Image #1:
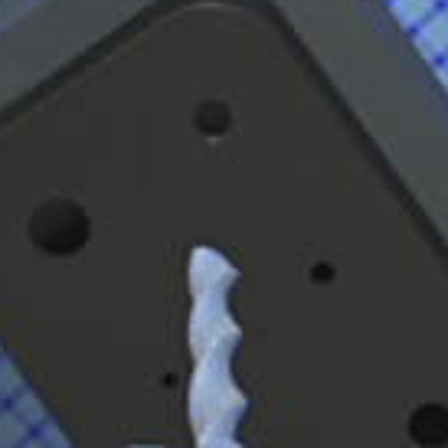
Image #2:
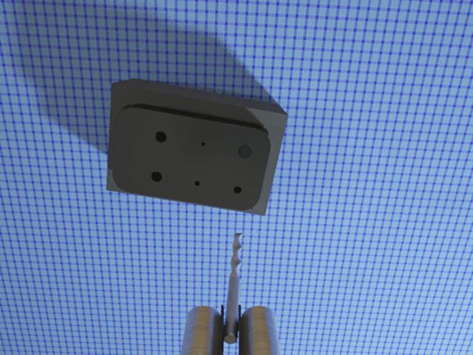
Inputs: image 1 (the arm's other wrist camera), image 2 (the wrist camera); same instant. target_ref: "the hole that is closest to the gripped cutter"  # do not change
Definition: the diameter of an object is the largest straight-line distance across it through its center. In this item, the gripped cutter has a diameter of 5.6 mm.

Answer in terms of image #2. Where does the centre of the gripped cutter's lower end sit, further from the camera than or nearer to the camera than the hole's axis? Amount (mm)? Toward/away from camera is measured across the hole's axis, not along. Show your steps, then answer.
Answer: Image #2: leading end at (238, 234), hole at (237, 190)
Image #1: leading end at (213, 264), hole at (212, 120)
Let g be the gap along the axis, d the offset away from image #2's camera, and s the offset to the right in image #2
s ≈ 0.0 mm
In image #2 it looks 25.6 mm out along the axis: 0.37 g + 0.93 d = 25.6
In image #1 it looks 16.0 mm out along the axis: 0.31 g - 0.77 d - 0.56 s = 16.0
Solving: g = 60.3 mm, d = 3.5 mm
Final answer: further, 3.5 mm

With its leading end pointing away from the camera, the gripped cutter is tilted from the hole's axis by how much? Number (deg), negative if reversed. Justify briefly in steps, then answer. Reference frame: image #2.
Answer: Leading end at (238, 234)
50 mm back along its center line: (233, 293)
If it were straight, that would be at (239, 291)
The difference has a component of 1.9 px further from the camera
At about 1.89 px/mm, that's 1.9 / 1.89 = 1.0 mm
Its rear end leans asin(1.0 / 50) = 1° that way, so its leading end points nearer to the camera
Final answer: -1

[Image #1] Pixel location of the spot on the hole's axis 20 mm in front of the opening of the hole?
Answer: (207, 165)

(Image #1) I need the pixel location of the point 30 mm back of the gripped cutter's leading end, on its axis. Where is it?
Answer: (217, 399)

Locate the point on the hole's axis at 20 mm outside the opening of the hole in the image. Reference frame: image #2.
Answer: (237, 201)

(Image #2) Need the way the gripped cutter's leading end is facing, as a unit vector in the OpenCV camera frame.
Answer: [0.05, -0.36, 0.93]

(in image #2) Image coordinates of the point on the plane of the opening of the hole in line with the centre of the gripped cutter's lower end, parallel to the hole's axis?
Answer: (237, 194)

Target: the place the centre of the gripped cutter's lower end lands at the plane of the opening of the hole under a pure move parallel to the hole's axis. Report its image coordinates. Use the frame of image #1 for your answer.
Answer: (227, 104)

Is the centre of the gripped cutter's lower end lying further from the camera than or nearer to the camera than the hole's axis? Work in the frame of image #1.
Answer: nearer
